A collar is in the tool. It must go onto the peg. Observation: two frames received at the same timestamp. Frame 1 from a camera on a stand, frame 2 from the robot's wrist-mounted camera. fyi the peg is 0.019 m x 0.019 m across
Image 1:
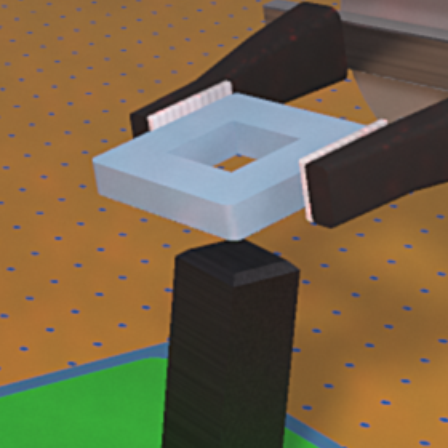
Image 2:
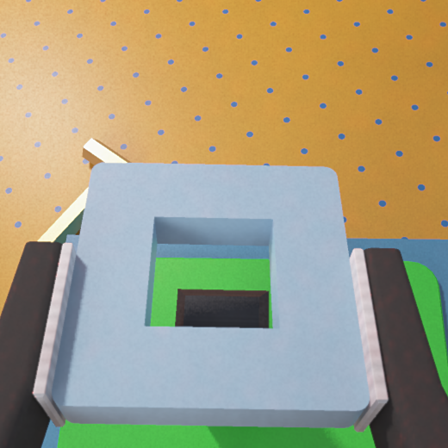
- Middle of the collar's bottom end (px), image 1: (237, 180)
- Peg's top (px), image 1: (237, 254)
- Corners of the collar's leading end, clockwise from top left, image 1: (94, 193), (238, 124), (388, 165), (235, 243)
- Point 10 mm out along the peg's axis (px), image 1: (241, 213)
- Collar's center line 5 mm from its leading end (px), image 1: (234, 159)
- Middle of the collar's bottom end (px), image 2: (212, 294)
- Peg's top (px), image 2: (220, 332)
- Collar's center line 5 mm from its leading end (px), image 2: (212, 279)
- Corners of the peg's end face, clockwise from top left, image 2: (185, 295), (259, 296), (258, 372), (179, 370)
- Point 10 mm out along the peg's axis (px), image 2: (216, 319)
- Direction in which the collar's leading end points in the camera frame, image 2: [-0.02, 0.59, 0.81]
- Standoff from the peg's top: 18.3 mm
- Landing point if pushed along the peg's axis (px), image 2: (220, 322)
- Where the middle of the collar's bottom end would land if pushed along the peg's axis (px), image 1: (230, 256)
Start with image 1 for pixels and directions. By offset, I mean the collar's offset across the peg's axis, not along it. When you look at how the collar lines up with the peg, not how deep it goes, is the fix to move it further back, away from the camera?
Yes
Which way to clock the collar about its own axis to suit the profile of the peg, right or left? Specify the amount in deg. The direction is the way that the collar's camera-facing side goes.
Left, 2°
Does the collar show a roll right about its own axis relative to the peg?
Yes
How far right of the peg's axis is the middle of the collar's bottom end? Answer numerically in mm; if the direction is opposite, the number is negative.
-1.4
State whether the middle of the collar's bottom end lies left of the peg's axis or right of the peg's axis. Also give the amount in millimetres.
Left, 1.4 mm
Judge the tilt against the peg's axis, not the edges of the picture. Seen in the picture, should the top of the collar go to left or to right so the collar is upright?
right
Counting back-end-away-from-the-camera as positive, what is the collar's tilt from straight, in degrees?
-4 degrees
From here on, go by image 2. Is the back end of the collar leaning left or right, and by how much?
Right, 6°
